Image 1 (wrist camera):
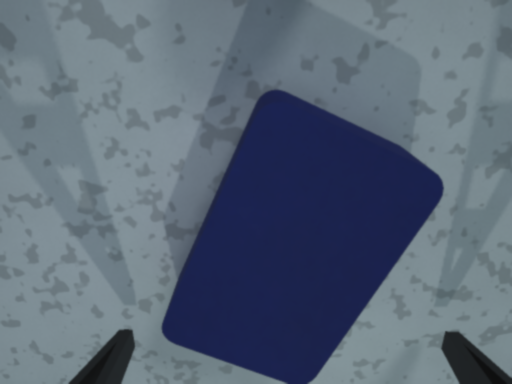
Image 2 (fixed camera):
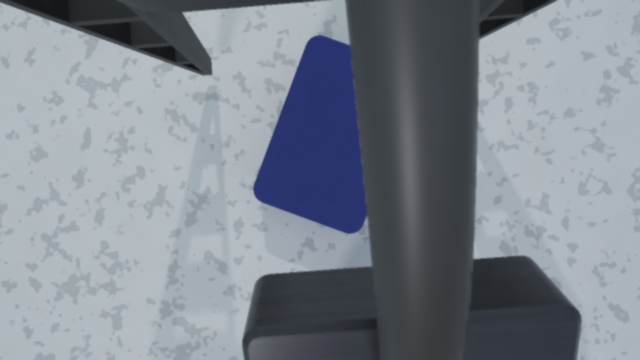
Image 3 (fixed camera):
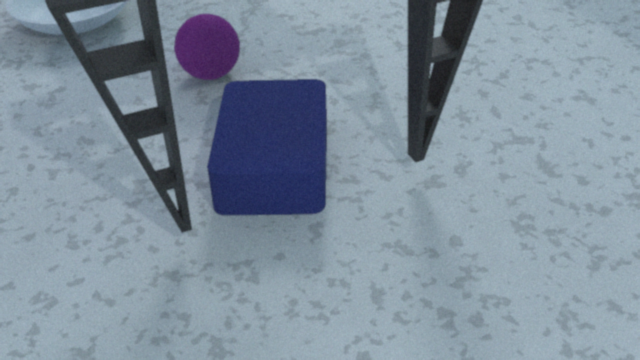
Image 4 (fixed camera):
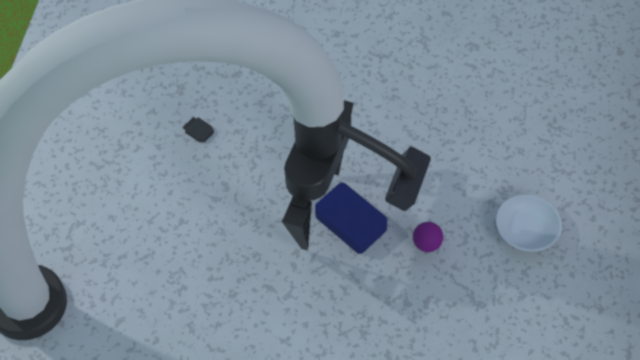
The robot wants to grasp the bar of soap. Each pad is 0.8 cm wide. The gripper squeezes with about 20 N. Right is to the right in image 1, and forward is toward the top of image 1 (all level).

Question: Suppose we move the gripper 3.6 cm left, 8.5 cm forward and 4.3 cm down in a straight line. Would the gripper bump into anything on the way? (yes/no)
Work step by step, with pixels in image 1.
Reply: Path of the gripper's tip: [287, 339] to [189, 73]
Height above the table: 1.0 cm to -3.3 cm
After 2.4 cm, a finger hits the table at [432, 265].
Answer: yes
